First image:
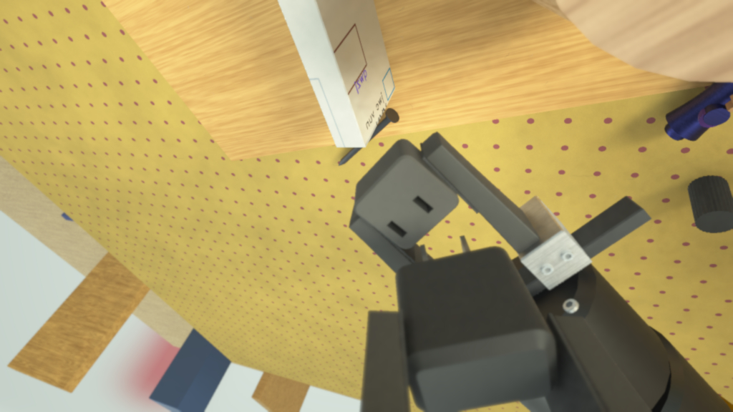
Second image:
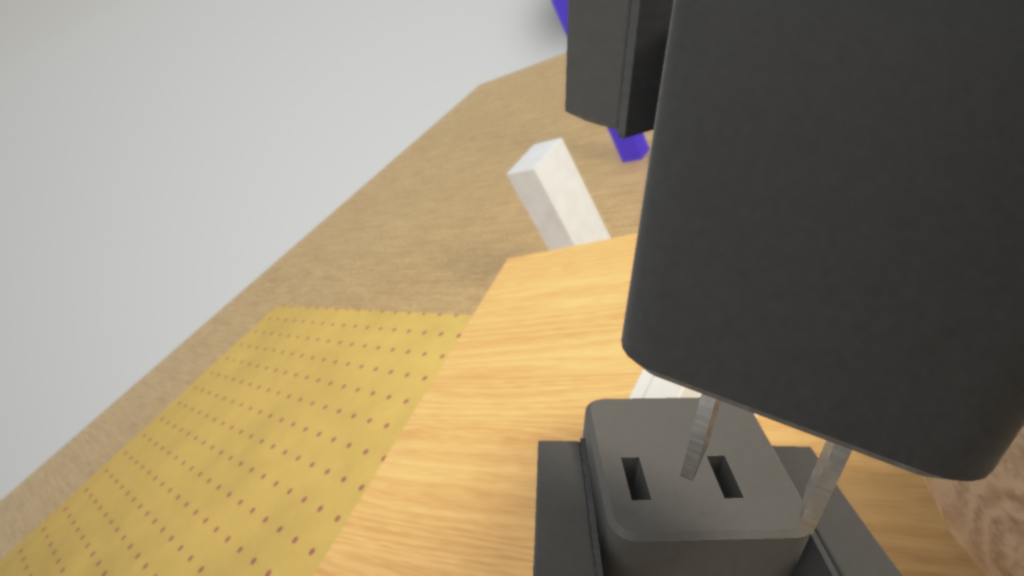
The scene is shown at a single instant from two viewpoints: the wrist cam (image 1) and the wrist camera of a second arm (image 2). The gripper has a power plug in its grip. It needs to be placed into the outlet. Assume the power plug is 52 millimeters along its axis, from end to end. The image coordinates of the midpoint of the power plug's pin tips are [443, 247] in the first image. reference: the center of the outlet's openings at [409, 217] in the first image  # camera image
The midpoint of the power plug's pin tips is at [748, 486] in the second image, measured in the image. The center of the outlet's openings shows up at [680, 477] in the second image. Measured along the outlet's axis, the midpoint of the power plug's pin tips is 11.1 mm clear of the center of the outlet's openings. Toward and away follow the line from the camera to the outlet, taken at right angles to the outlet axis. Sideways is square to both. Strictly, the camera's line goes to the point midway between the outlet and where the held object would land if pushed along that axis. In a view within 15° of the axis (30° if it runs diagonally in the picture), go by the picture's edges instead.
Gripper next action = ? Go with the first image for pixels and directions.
Turn the power plug 34° counterclockwise, as seen from its rear end. Move the power plug 8.6 mm left and 7.3 mm towards the camera. Then push it straight in.
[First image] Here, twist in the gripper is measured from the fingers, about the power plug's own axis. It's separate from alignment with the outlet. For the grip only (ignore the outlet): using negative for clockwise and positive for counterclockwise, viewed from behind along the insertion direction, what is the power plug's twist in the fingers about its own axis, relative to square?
17°
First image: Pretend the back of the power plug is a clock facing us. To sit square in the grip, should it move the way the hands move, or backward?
It should move the way the hands move, 17°.
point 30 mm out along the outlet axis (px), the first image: [418, 270]
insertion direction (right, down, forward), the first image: [0.02, -0.46, 0.89]
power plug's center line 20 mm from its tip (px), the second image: [798, 346]
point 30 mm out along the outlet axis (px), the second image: [723, 296]
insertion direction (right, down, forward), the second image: [-0.01, 0.86, 0.52]
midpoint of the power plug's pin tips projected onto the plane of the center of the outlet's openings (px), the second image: [728, 546]
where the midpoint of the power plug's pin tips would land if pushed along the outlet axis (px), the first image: [438, 229]
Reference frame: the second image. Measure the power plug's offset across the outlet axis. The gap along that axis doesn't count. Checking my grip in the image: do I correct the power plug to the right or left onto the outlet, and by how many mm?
Left, 8.0 mm
